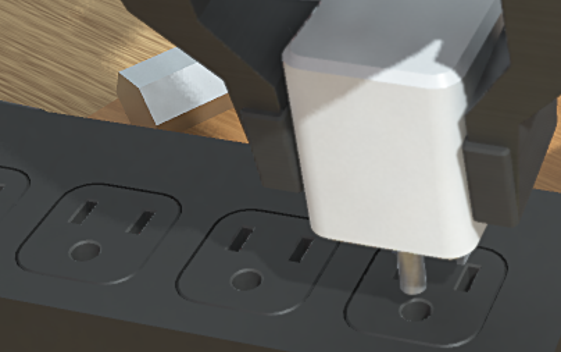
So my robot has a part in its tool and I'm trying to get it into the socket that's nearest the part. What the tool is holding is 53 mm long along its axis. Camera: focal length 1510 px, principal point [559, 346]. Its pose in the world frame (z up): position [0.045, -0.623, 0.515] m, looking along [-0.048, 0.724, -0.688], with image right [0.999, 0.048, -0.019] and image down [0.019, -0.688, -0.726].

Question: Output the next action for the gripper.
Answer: It's lined up and straight, so guide it straight in.
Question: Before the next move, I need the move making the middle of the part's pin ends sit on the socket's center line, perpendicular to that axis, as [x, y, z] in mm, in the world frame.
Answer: [0.0, 0.0, 0.0]
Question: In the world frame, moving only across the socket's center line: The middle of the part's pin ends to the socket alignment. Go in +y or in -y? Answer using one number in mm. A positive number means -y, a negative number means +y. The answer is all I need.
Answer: 0.0
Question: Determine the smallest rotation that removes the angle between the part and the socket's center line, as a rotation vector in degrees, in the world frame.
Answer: [0, 0, 0]
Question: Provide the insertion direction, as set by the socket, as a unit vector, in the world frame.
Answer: [0.00, 0.00, -1.00]
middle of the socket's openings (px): [426, 289]
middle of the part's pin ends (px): [424, 267]
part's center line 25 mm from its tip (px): [413, 157]
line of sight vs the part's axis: 50 degrees
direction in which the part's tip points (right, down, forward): [0.02, 0.72, 0.69]
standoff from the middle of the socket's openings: 5.4 mm
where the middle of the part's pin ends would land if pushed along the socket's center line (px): [426, 289]
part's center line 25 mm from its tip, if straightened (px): [413, 157]
